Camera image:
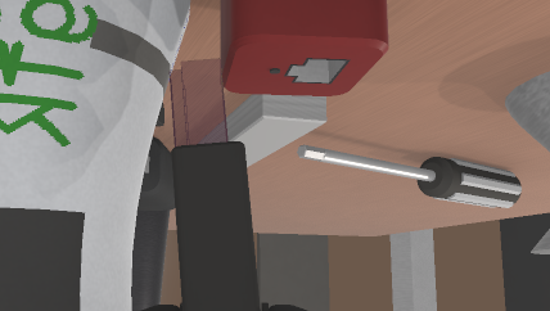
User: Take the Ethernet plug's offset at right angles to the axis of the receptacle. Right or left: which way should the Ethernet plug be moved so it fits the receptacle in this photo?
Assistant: right

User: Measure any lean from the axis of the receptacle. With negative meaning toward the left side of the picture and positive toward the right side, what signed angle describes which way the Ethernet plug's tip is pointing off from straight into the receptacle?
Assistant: -5°

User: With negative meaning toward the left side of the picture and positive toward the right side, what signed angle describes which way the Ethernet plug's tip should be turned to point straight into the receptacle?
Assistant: +5°

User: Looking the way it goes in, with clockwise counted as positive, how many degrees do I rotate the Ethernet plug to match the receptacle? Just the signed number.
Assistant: +6

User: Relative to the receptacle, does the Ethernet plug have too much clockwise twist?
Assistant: No.

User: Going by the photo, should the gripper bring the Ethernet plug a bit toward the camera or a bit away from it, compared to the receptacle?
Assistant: A bit away from the camera, 9 mm.

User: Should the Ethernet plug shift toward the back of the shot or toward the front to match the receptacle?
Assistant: Toward the back

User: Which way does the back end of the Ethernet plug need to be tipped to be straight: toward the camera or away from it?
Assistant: The back end needs to be tipped away from the camera.

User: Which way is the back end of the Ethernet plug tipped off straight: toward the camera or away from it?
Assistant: The back end is tipped toward the camera.
